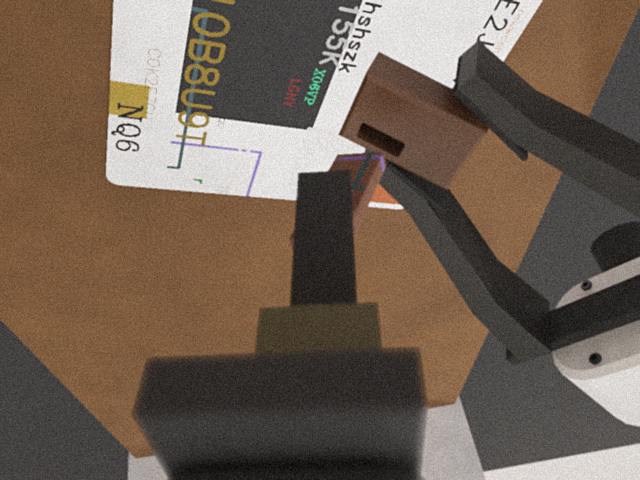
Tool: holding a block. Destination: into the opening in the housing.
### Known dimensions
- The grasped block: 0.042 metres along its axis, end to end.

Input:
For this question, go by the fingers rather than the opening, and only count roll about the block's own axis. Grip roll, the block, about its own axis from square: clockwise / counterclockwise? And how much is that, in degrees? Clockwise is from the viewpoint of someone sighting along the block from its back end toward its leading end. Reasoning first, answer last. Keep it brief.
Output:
Across its leading end, its midline runs from (338, 161) to (385, 158)
Square in the fingers, that would run from (337, 157) to (385, 163)
So it's rolled about 11° counterclockwise
Answer: Counterclockwise, 11°

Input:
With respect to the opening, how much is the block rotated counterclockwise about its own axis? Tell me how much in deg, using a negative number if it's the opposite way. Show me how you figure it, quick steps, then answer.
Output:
Across its leading end, its midline runs from (338, 161) to (385, 158)
Matched to the opening, that would run from (339, 148) to (383, 171)
So it's rolled about 35° counterclockwise
Answer: 35

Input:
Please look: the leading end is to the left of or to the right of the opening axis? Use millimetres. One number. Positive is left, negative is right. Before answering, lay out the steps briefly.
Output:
Leading end at (361, 160), opening at (380, 140)
Gap along the axis ≈ 15.2 mm
Pushed straight in, it lands at (374, 133)
Its miss has a component of 8.0 px left
Scale that way ≈ 3.12 px/mm
Offset = 8.0 / 3.12 = 2.6 mm
Answer: 2.6

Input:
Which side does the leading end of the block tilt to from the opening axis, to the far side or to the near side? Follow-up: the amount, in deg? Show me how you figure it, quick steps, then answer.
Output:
If it were straight, the block would be seen about 37° from end-on
It's seen about 35° from end-on
Its back end leans 37 - 35 = 2° to the near side, so its leading end points to the far side
Answer: Far side, 2°
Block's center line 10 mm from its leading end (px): (352, 177)
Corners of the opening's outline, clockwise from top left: (362, 121), (406, 144), (398, 158), (355, 136)
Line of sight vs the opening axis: 35°
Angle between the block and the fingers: 18°
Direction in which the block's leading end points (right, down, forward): [0.31, -0.62, 0.72]
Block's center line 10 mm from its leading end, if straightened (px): (351, 178)
